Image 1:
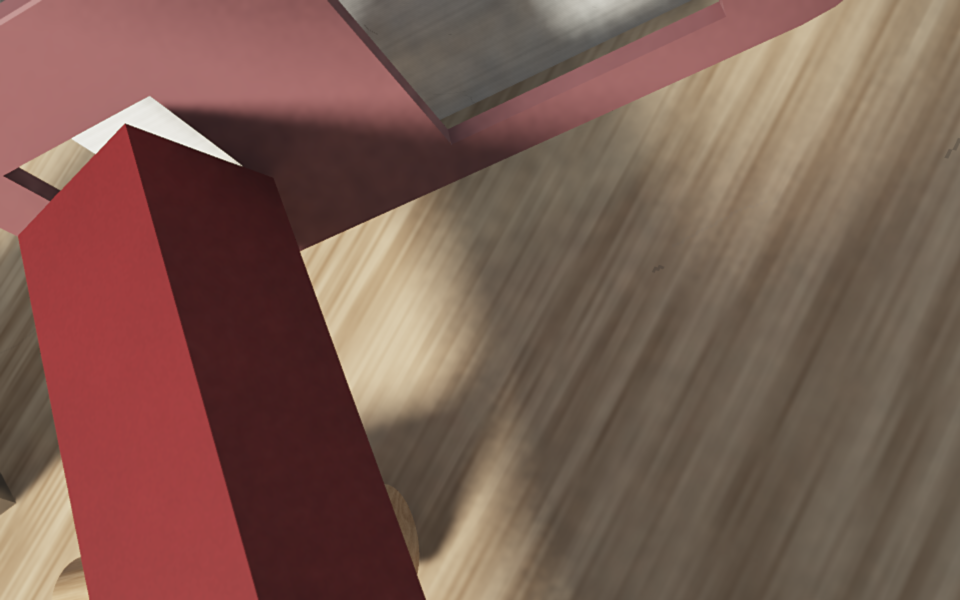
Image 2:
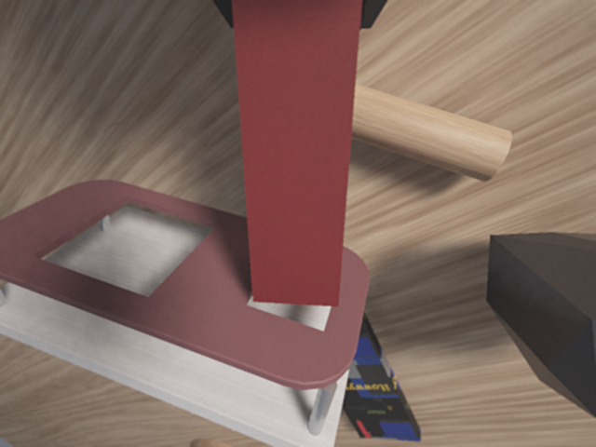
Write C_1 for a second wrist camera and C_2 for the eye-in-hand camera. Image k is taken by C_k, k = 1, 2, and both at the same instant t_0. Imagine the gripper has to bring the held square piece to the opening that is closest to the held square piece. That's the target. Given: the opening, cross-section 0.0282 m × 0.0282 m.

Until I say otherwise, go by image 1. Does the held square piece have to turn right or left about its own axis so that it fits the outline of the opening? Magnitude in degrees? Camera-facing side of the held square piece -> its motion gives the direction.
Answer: Right, 12.3°
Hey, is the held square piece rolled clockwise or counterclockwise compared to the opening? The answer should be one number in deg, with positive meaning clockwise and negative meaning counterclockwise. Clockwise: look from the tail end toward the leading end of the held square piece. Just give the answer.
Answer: -12.3
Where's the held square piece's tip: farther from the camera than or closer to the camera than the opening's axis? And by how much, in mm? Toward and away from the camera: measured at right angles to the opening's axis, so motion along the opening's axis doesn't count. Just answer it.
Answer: Farther, 1.3 mm
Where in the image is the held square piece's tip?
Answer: (151,205)
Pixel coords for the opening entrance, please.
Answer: (144,182)
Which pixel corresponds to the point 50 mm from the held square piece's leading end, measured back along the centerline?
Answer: (232,494)
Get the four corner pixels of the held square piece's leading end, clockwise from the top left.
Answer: (124,122), (273,177), (171,270), (17,235)
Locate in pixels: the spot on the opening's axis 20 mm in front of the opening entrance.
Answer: (148,289)
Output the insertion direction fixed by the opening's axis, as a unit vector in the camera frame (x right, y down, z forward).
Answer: [-0.21, -0.87, 0.46]
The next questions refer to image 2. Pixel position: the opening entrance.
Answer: (295,288)
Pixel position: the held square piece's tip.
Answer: (298,278)
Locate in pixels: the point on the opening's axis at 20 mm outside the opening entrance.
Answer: (302,246)
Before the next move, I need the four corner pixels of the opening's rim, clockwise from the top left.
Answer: (273,255), (340,275), (323,330), (243,303)
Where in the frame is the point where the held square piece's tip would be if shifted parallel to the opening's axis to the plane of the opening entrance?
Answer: (297,286)
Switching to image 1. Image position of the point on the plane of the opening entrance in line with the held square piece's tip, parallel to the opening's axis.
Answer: (150,187)
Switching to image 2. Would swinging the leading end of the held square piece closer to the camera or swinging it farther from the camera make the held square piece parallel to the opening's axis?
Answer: Farther
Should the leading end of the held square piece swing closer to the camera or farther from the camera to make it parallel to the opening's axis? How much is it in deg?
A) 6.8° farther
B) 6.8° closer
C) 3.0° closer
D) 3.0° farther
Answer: A
